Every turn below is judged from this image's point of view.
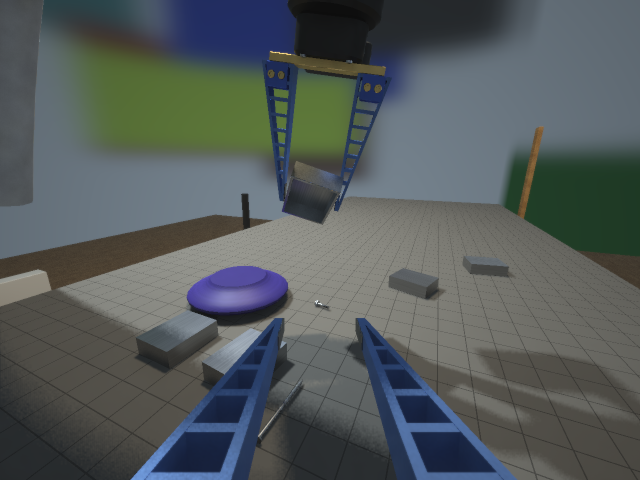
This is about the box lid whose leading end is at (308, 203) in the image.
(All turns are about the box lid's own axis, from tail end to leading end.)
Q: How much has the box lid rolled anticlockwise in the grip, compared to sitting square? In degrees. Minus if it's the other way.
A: -14.2
